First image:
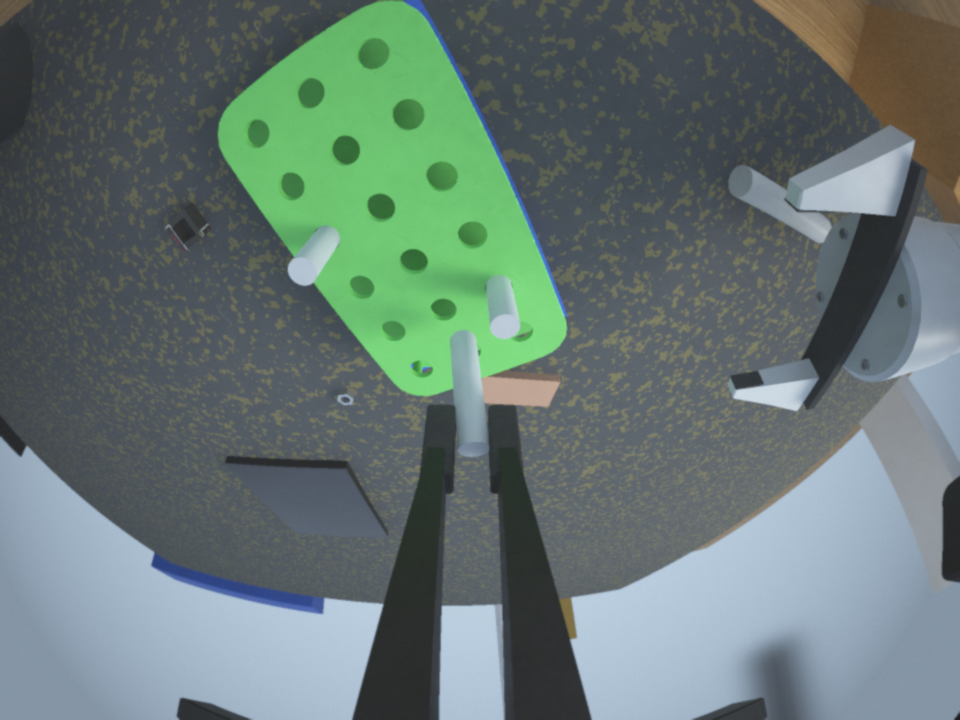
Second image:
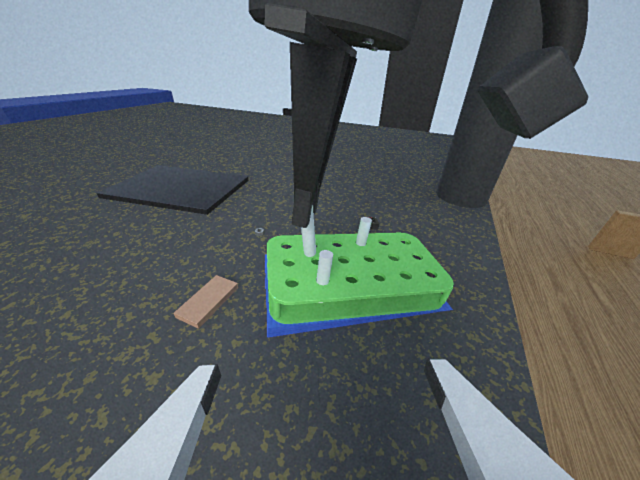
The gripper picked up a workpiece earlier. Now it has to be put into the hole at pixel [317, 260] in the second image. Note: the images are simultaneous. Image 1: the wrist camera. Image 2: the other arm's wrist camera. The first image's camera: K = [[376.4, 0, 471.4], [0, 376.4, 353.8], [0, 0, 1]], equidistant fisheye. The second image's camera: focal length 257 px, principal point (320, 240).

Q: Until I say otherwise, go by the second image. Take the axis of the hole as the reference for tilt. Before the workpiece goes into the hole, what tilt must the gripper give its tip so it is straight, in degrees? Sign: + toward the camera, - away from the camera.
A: +2°
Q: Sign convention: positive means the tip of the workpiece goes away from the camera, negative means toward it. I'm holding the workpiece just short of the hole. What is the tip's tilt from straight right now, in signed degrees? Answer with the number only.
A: 2
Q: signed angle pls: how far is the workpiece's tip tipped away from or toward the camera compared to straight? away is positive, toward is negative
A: +2°
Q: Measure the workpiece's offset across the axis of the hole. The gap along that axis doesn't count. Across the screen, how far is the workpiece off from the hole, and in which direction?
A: 6.3 mm to the left
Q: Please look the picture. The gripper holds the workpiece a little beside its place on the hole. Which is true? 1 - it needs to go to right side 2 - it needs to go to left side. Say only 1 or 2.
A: 1
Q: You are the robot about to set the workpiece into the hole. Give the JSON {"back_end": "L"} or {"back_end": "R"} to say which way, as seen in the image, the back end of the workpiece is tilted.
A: {"back_end": "L"}
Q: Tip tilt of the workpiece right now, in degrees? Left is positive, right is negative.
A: -9°
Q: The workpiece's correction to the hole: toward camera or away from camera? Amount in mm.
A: Away from camera, 6.3 mm.
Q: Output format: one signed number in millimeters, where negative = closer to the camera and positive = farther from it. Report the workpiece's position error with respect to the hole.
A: -6.3
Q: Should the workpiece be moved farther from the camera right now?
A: Yes
